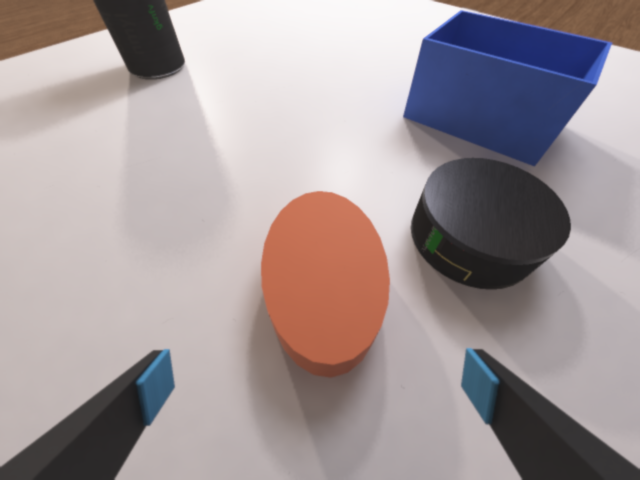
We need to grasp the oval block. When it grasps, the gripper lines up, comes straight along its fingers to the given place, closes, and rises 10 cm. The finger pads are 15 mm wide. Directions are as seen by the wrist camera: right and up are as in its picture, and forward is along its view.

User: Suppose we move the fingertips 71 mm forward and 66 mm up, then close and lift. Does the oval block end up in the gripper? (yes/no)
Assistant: no

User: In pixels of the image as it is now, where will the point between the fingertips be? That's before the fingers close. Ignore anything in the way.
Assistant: [319, 203]

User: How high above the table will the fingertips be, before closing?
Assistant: 41 mm

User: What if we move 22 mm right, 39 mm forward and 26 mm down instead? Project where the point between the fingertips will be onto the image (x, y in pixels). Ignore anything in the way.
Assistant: [365, 386]

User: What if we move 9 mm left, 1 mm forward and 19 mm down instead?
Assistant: [293, 419]
